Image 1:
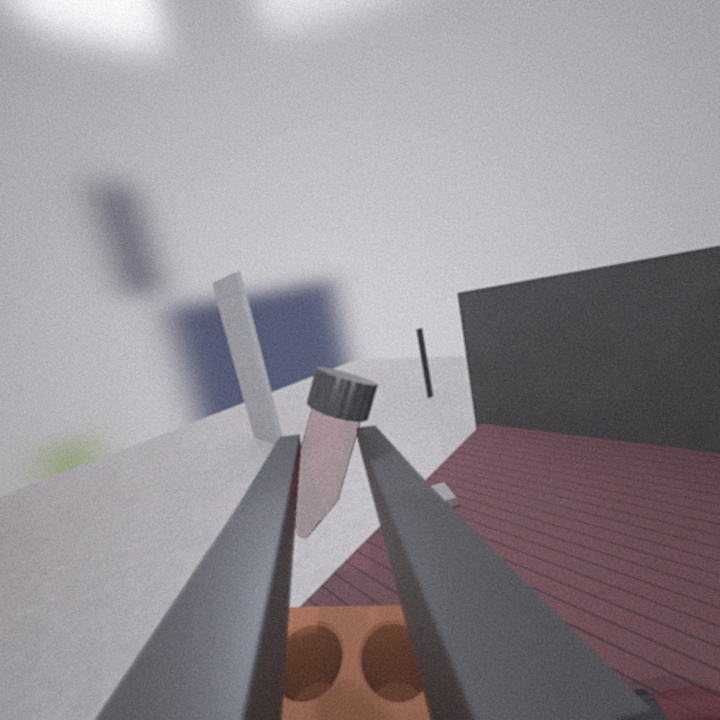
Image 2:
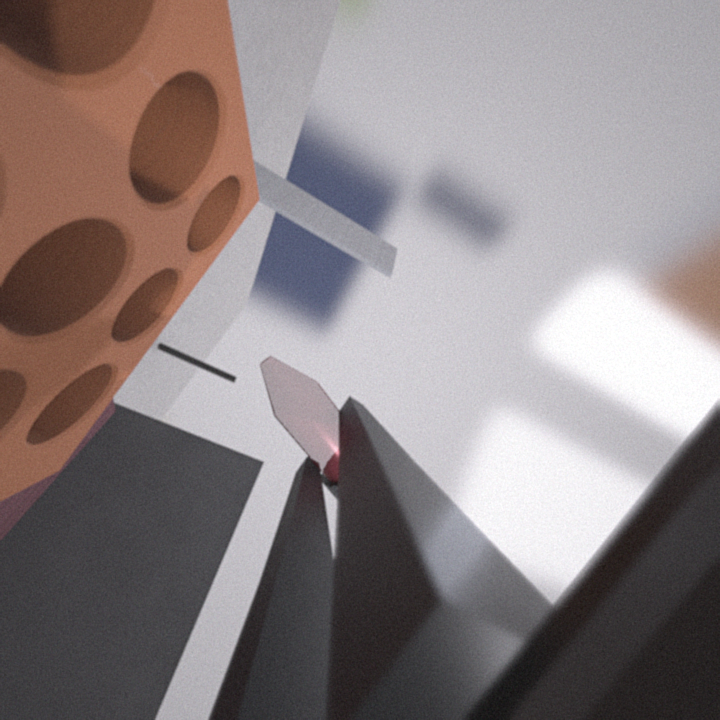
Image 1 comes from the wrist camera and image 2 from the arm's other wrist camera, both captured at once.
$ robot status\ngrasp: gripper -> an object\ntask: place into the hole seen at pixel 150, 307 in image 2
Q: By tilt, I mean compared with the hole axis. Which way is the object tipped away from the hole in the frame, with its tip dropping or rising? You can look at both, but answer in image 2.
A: rising

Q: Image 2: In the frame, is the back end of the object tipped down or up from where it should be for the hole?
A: down

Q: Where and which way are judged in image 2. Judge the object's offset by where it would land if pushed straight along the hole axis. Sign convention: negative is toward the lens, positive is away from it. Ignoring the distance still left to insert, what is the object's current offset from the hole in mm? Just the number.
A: 18.6

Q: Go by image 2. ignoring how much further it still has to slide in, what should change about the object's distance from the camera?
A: make it closer

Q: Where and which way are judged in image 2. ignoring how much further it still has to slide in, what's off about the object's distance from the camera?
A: it's too far

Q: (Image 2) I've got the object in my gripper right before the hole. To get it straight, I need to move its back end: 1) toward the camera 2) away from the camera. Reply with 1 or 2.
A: 1

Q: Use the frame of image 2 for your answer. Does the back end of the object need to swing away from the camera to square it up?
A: No
